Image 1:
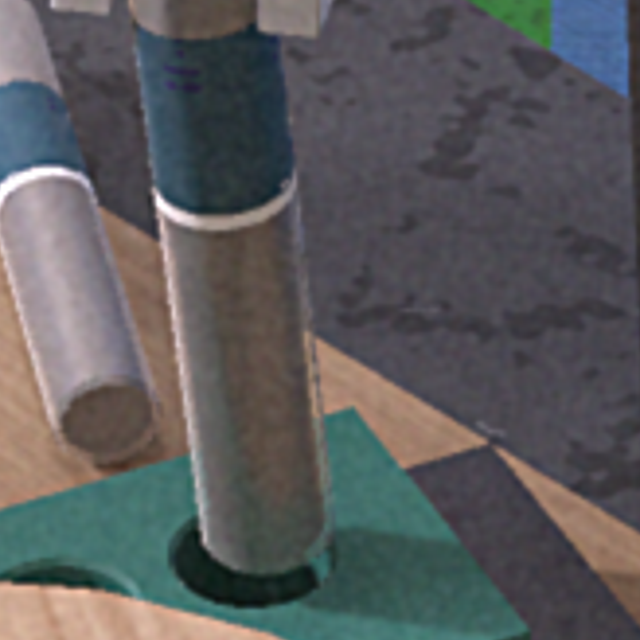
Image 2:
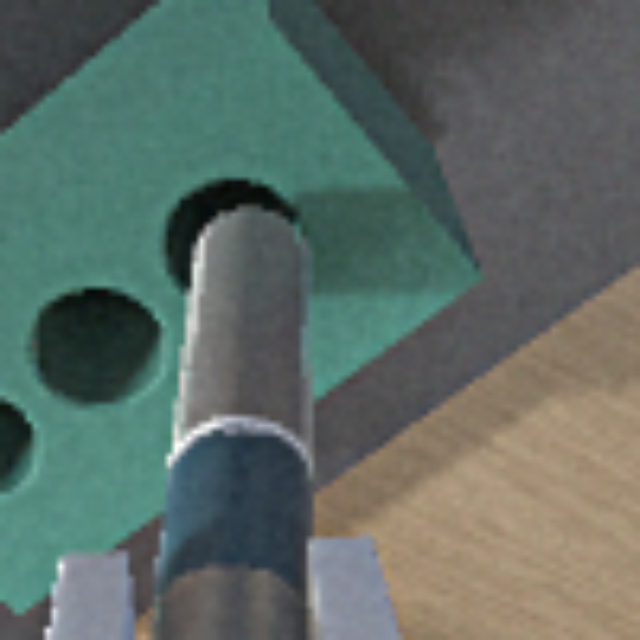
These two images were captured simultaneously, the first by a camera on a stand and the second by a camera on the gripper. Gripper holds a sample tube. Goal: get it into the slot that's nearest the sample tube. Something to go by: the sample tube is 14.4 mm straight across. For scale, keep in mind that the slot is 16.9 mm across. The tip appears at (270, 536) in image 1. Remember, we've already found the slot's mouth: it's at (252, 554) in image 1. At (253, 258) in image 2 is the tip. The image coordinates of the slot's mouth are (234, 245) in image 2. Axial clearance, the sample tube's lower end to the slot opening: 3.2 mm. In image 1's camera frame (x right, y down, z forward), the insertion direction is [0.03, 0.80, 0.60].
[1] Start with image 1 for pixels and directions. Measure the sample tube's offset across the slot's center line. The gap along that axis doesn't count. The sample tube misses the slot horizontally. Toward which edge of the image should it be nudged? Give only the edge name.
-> left

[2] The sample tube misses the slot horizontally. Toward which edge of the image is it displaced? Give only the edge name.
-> right

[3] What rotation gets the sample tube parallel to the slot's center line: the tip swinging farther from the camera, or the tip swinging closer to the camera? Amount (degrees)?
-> Closer, 1°

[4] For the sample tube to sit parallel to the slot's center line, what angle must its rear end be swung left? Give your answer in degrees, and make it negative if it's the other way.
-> -5
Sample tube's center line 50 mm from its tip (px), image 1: (222, 159)
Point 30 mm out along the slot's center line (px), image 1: (249, 330)
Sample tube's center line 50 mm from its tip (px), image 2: (239, 497)
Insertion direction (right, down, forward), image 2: [-0.06, -0.54, 0.84]
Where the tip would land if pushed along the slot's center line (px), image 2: (251, 247)
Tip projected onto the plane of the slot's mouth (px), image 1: (270, 559)

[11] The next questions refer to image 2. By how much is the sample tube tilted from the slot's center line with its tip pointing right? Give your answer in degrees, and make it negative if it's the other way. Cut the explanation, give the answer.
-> 5

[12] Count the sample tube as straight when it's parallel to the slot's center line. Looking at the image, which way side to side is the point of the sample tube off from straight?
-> Right

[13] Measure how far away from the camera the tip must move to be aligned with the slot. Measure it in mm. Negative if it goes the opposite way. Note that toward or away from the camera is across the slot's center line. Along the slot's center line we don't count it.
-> -1
